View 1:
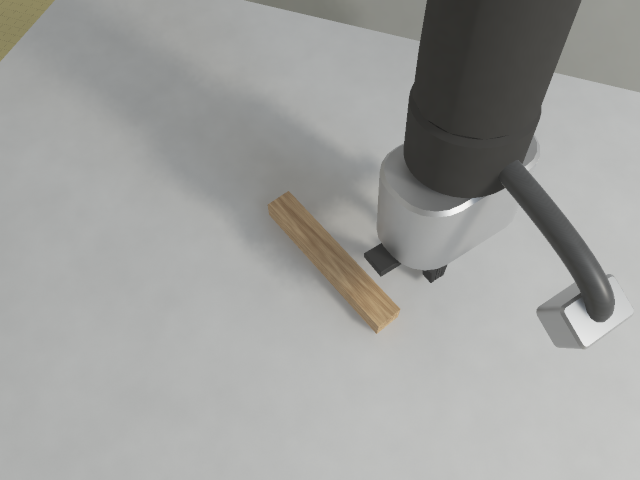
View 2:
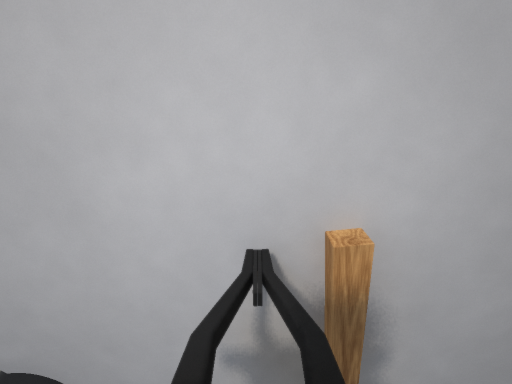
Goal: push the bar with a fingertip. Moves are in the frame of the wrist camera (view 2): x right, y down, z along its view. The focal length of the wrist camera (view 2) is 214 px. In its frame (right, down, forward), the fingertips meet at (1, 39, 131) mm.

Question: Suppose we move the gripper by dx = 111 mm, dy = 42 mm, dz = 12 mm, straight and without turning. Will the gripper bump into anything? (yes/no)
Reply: yes
